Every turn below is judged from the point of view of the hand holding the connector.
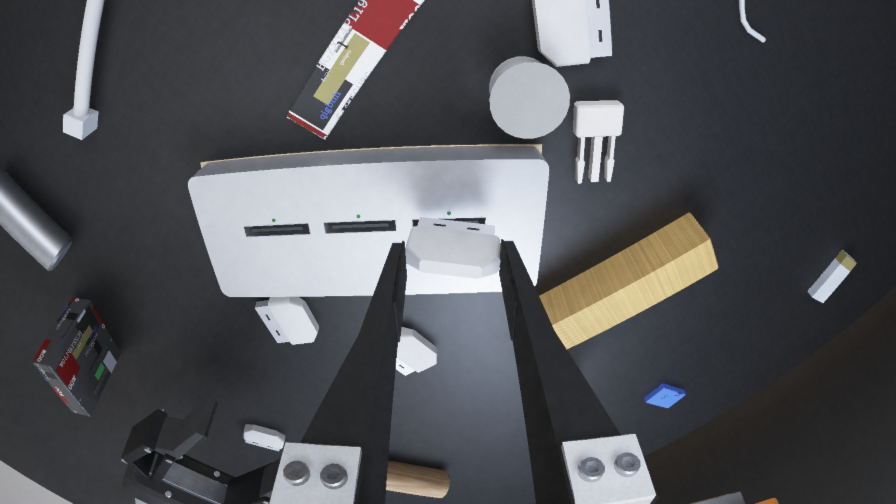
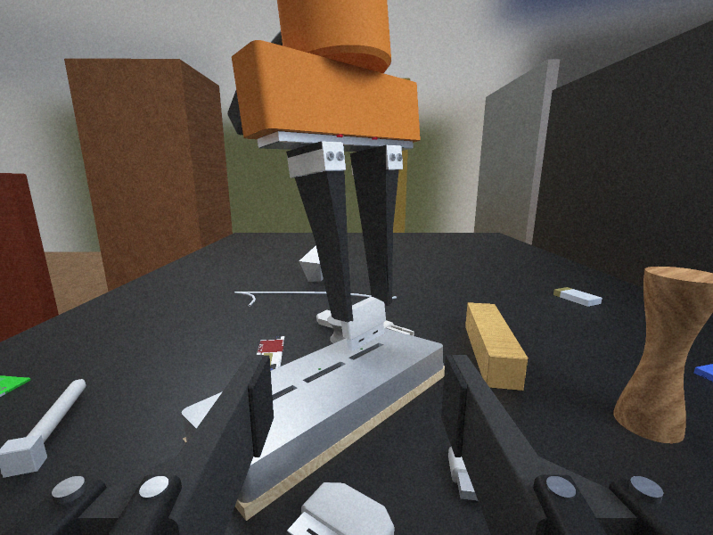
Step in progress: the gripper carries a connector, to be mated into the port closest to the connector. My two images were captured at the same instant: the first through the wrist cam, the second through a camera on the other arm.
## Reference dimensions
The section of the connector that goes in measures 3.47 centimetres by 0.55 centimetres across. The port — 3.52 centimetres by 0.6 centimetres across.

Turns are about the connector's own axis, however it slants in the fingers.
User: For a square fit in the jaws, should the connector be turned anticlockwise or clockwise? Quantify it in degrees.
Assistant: 5 degrees anticlockwise

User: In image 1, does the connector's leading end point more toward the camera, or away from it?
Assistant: away

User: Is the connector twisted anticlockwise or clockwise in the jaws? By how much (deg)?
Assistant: 5 degrees clockwise
